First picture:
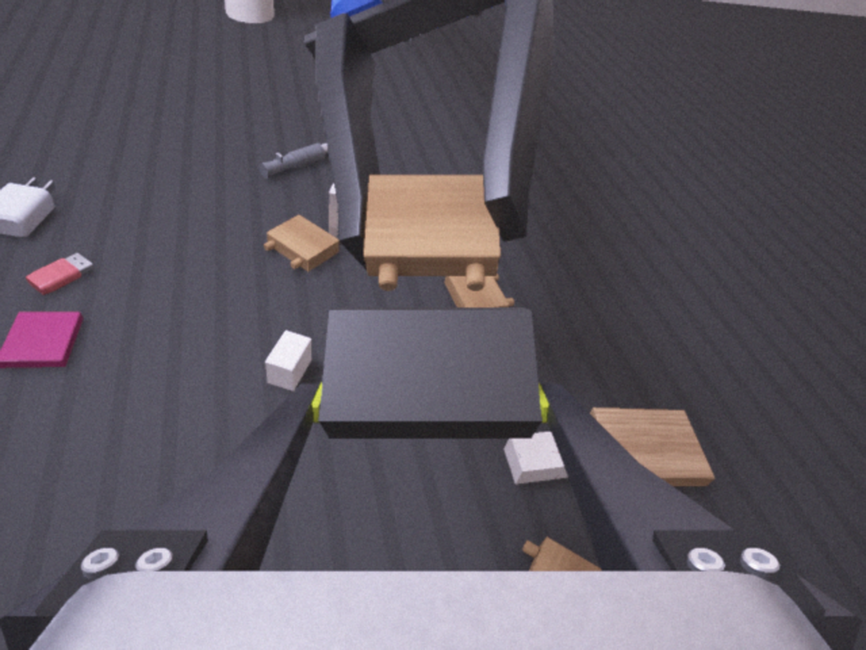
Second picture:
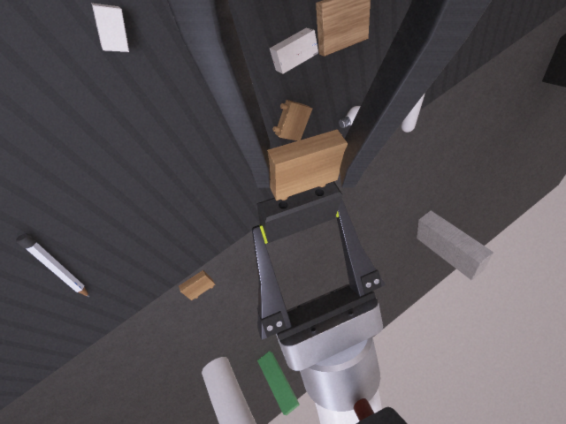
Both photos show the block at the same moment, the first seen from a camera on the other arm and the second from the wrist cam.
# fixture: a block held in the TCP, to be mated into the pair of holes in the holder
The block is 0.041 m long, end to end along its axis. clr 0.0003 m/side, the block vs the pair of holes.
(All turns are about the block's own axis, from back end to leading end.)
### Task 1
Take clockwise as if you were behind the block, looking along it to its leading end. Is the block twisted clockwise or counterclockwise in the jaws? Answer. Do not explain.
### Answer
counterclockwise
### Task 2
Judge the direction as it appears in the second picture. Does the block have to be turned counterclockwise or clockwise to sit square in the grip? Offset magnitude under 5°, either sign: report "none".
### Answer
clockwise
